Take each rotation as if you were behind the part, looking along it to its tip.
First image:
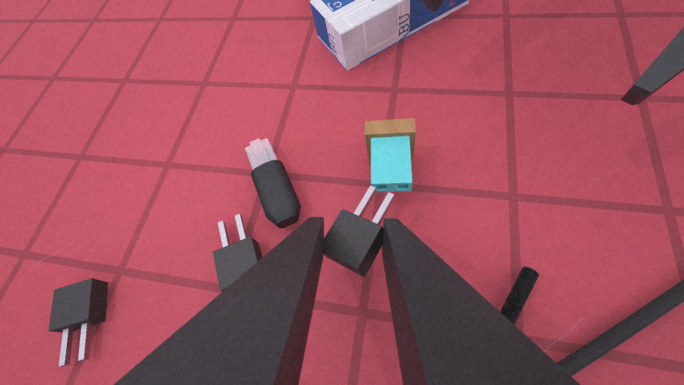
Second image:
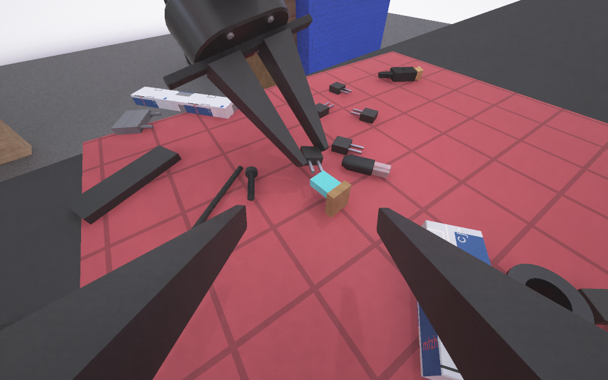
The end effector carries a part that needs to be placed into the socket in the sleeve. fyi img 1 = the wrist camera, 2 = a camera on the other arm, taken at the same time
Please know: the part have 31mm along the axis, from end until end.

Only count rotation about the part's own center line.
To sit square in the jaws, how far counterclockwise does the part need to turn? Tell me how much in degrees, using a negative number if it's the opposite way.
-20
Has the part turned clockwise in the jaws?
no
